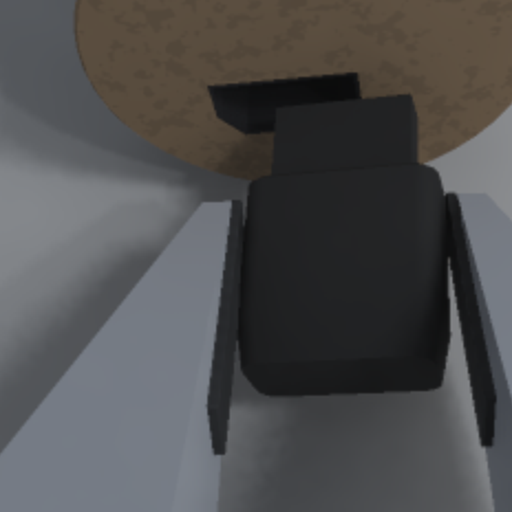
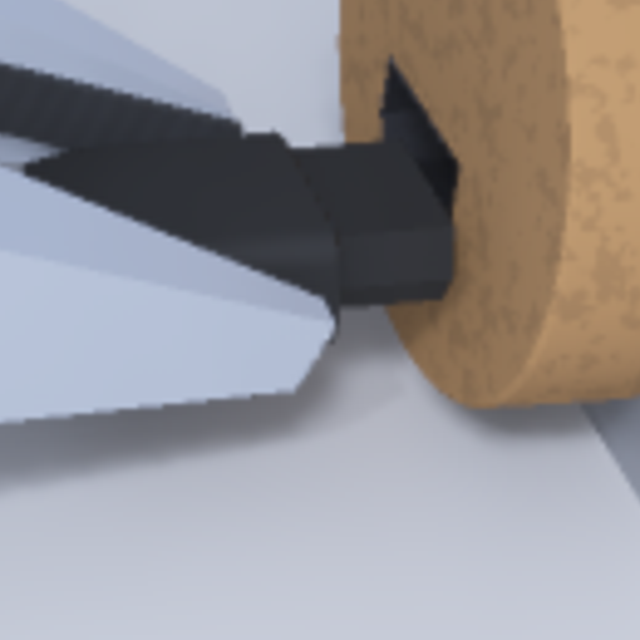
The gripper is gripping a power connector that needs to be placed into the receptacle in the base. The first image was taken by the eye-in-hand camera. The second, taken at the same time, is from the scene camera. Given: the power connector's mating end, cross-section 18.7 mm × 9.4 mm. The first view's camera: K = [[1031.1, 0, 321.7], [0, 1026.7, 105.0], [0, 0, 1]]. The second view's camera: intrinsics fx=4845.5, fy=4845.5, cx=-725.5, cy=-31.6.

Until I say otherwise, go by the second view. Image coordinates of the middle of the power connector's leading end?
(428, 224)

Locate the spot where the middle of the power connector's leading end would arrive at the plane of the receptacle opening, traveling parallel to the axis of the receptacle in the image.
(442, 224)

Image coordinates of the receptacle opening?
(416, 156)

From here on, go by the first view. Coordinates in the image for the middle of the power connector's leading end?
(350, 118)

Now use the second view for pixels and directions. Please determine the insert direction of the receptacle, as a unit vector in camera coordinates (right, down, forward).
[0.99, -0.05, 0.13]

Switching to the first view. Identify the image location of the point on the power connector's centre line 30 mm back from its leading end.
(344, 320)

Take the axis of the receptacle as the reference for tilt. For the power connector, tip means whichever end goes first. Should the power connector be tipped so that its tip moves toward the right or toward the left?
Its tip should move toward the left.

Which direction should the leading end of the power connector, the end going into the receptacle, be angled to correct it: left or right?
left

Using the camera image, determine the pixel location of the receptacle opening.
(288, 105)

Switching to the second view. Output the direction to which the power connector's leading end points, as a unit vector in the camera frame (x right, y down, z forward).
[1.00, -0.09, 0.03]

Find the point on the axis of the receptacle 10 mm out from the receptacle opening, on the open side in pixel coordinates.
(318, 162)

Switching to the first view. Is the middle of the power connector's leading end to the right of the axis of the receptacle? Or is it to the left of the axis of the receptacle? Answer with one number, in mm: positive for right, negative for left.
+8.6

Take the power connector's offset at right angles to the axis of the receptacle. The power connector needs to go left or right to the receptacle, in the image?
Left

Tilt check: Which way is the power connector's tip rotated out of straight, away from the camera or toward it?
The tip is rotated 4.9° toward the camera.

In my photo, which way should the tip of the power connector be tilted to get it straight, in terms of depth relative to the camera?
Away from the camera

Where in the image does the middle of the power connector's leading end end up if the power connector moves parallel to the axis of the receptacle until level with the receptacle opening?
(349, 110)

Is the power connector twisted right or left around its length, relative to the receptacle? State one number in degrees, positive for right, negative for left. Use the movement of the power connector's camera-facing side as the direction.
-6.5

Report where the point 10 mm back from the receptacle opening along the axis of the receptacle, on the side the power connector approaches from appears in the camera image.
(287, 162)

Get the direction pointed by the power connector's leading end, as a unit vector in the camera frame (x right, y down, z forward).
[0.04, -0.82, 0.57]

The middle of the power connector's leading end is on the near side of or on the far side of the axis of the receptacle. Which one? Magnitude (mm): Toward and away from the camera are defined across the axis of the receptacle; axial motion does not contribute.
far side, 1.5 mm

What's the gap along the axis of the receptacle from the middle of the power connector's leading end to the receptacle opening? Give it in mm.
1.4 mm
